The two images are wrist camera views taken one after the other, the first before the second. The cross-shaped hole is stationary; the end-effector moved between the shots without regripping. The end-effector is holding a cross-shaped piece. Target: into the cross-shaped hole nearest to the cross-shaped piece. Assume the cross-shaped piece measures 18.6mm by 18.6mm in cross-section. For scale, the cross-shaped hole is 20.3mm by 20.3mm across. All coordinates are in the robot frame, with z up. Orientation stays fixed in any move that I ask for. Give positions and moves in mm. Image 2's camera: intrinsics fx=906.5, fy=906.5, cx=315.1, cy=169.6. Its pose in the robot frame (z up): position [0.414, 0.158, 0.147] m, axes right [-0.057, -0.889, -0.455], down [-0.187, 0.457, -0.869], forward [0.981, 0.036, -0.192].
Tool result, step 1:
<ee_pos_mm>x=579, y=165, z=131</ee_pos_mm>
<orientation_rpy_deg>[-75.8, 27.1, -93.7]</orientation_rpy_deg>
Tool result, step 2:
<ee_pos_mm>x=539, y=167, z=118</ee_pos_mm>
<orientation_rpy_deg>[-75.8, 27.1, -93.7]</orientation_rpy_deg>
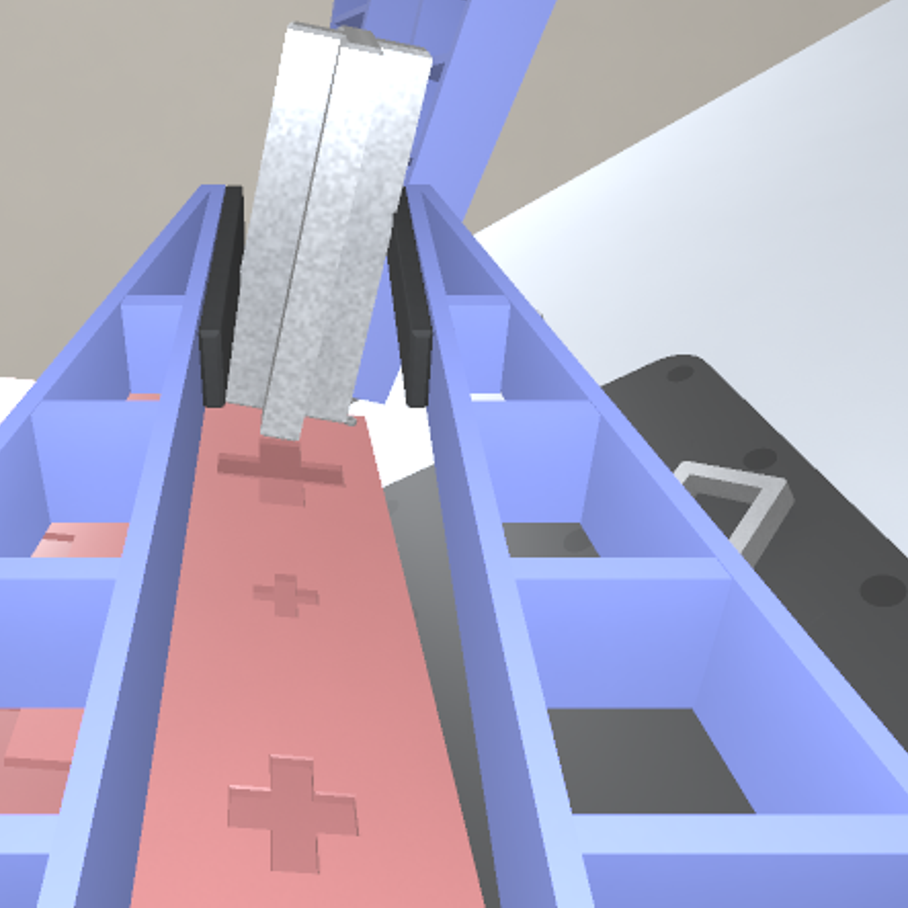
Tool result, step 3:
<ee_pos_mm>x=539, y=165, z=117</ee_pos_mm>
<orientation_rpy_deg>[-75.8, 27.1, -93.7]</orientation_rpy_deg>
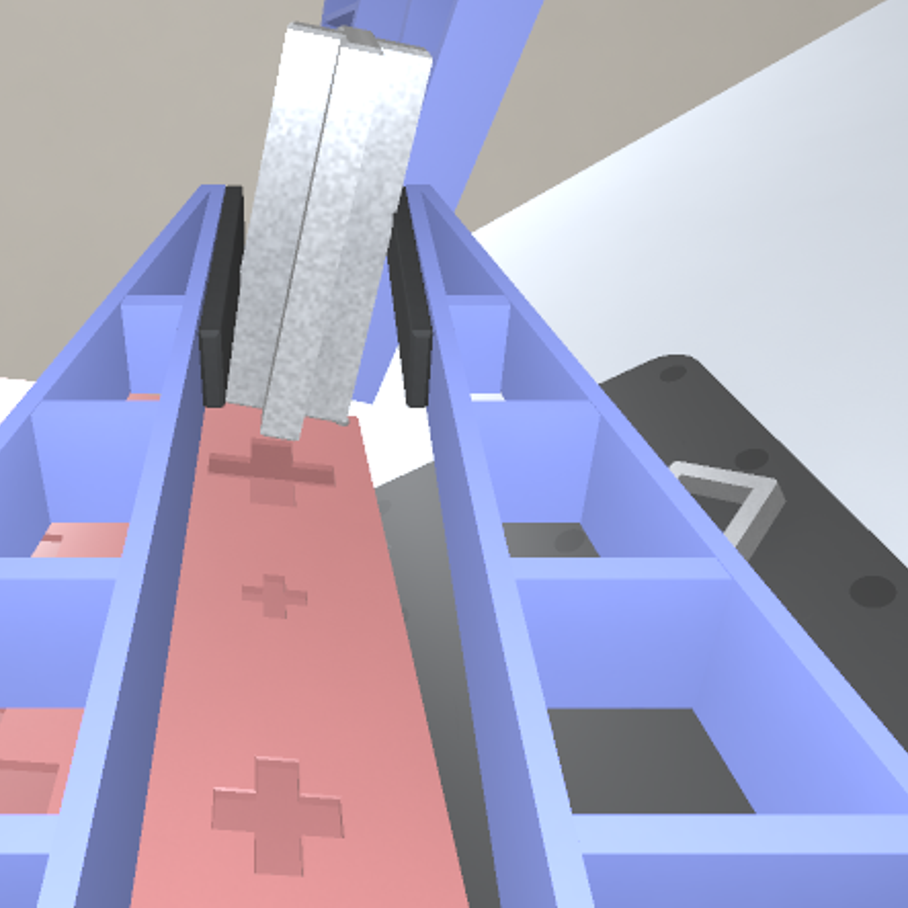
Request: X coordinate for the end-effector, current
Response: 539 mm
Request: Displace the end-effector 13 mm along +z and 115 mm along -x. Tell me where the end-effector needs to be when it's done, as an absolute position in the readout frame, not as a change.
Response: x=424, y=165, z=130
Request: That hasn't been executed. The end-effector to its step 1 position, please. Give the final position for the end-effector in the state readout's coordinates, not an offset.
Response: x=579, y=165, z=131
